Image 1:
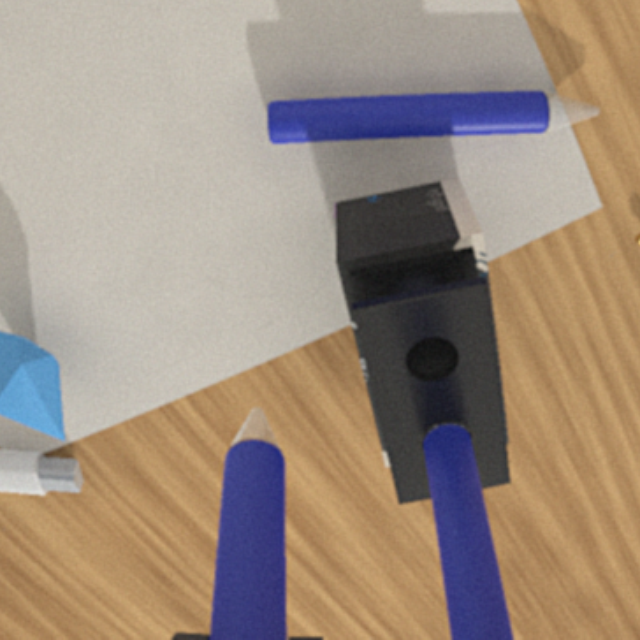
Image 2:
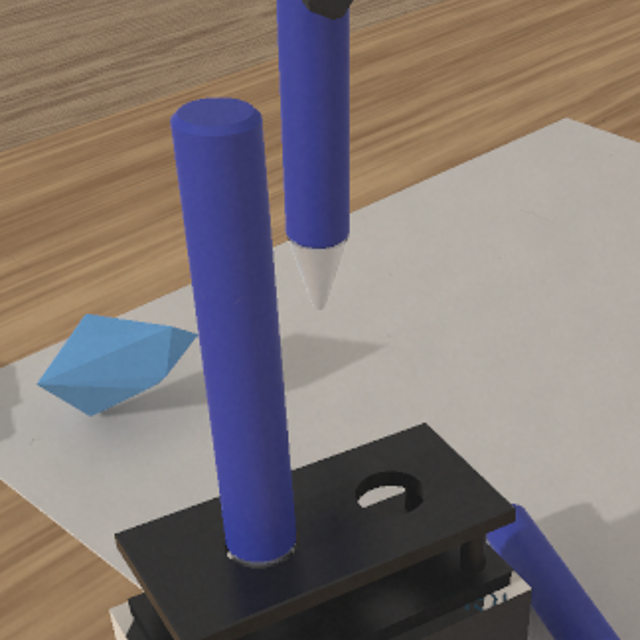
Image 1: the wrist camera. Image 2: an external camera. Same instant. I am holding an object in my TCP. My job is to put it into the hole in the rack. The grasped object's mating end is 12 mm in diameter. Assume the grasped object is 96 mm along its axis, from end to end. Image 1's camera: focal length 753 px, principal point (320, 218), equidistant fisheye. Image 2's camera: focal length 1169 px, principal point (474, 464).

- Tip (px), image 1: (257, 411)
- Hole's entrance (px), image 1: (432, 359)
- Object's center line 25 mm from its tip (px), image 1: (253, 487)
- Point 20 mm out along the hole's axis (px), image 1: (442, 410)
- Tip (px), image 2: (319, 306)
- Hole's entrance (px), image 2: (390, 493)
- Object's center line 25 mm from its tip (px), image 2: (317, 196)
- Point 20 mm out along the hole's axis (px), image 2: (389, 406)
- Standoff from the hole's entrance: 17.9 mm
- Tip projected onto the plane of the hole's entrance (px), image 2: (323, 379)
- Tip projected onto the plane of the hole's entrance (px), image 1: (263, 365)

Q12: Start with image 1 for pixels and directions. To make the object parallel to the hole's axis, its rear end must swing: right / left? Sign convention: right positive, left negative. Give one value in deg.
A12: -3.2

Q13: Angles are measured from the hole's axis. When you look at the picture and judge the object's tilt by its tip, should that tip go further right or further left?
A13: The tip should go further right.

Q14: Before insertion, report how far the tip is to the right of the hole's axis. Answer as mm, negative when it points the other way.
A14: -41.2

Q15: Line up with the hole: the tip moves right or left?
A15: Right

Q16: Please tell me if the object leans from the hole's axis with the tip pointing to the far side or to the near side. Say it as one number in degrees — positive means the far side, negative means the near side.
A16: 0.9

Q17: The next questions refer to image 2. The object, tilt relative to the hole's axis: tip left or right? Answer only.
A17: Left
